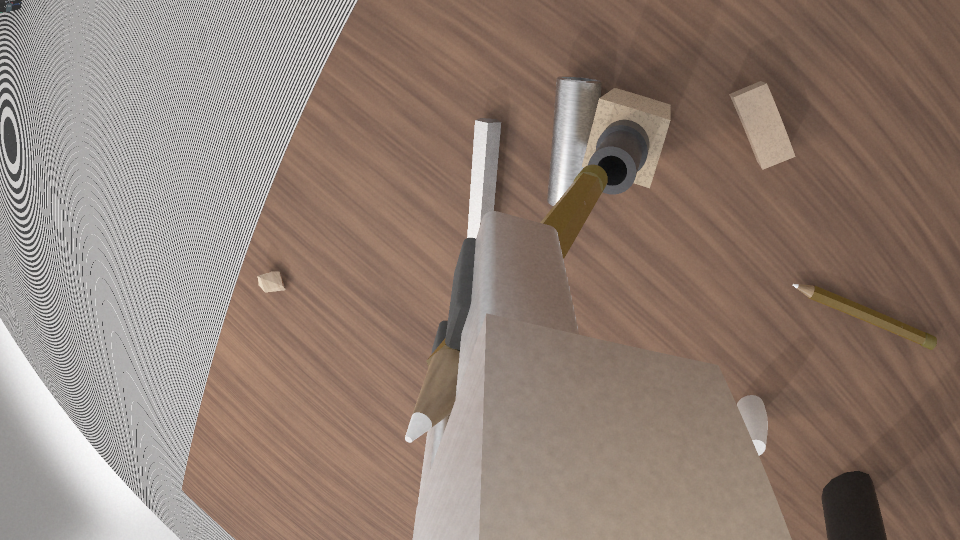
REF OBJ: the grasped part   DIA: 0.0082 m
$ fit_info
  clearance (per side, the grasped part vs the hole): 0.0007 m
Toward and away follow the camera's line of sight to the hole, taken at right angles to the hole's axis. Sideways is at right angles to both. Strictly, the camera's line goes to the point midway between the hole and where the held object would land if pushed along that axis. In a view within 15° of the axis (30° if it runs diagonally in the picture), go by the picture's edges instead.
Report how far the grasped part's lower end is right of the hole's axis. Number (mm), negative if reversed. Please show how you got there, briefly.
Leading end at (593, 177), hole at (611, 170)
Gap along the axis ≈ 15.1 mm
Pushed straight in, it lands at (601, 166)
Its miss has a component of 11.6 px left
Scale that way ≈ 3.21 px/mm
Offset = 11.6 / 3.21 = 3.6 mm
Answer: -3.6
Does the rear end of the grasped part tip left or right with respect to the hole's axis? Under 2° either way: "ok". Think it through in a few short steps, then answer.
Leading end at (593, 177)
50 mm back along its center line: (551, 239)
If it were straight, that would be at (554, 241)
The difference has a component of 4.0 px left
At about 5.12 px/mm, that's 4.0 / 5.12 = 0.8 mm
Its rear end leans asin(0.8 / 50) = 1° that way, so its leading end points right
Answer: ok
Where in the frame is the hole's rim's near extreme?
(619, 157)
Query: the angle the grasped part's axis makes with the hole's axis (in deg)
1
